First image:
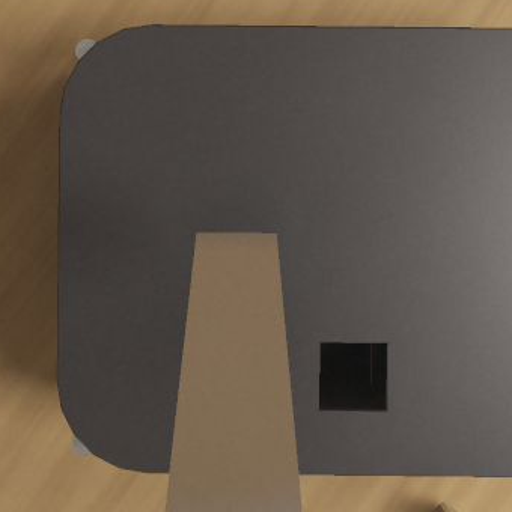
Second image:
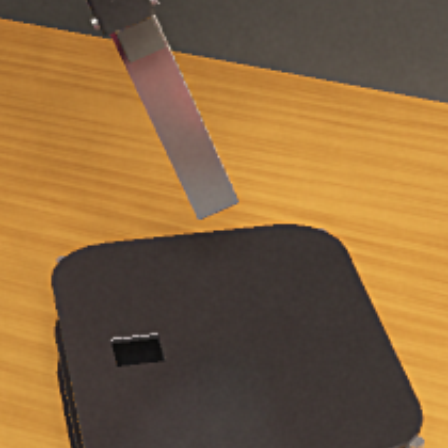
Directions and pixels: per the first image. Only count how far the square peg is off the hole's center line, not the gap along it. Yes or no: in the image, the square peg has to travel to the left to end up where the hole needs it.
No

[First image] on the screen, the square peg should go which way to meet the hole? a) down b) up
a

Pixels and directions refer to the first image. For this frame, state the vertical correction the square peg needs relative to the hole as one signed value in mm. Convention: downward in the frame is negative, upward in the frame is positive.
-27.9 mm

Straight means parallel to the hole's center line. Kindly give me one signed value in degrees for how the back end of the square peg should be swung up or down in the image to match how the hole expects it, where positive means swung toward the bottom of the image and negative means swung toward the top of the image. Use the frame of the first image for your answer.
-21°
